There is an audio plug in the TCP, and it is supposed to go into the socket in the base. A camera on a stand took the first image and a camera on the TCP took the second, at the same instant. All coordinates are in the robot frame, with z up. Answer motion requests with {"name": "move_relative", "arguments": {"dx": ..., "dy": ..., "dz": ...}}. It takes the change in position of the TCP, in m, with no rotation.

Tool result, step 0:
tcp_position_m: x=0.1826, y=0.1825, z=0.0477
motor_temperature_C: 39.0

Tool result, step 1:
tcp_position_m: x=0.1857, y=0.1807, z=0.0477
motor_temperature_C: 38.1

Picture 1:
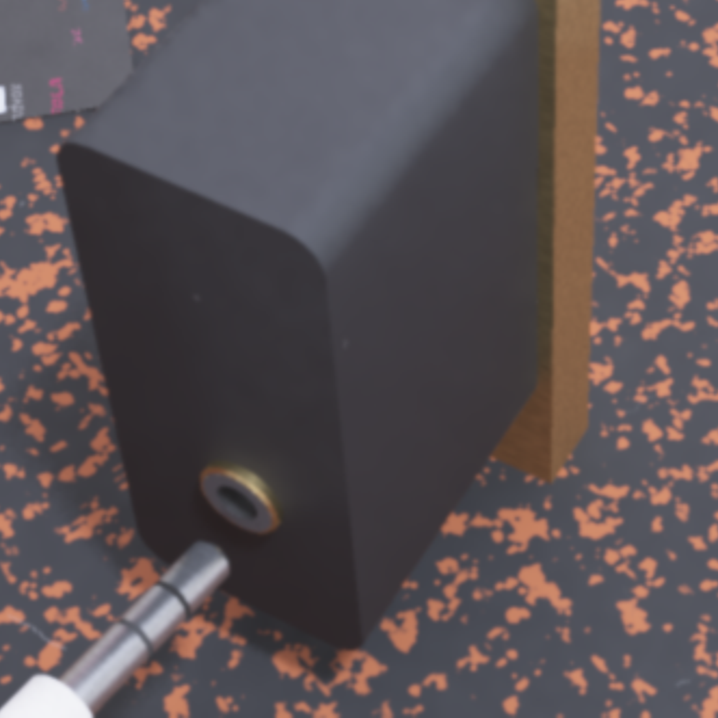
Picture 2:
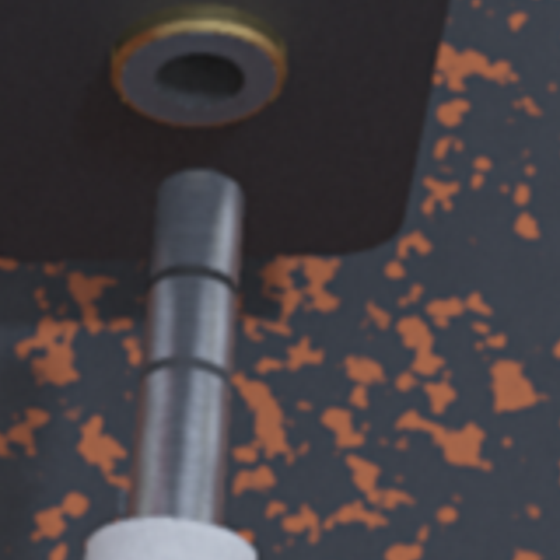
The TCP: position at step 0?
x=0.1826, y=0.1825, z=0.0477
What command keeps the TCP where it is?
{"name": "move_relative", "arguments": {"dx": 0.0000, "dy": 0.0000, "dz": 0.0000}}
